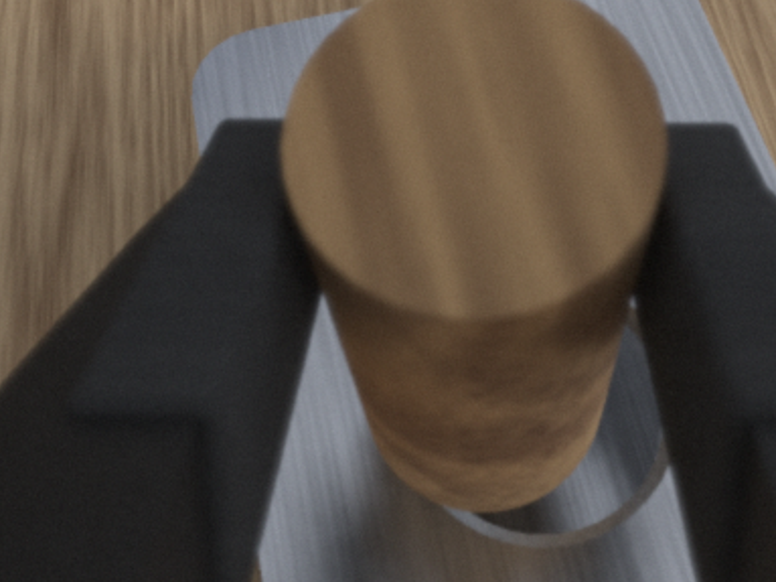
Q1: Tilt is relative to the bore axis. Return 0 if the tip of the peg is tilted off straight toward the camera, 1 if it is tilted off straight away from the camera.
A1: 1

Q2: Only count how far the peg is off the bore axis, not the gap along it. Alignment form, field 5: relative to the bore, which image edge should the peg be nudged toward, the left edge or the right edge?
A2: Right edge
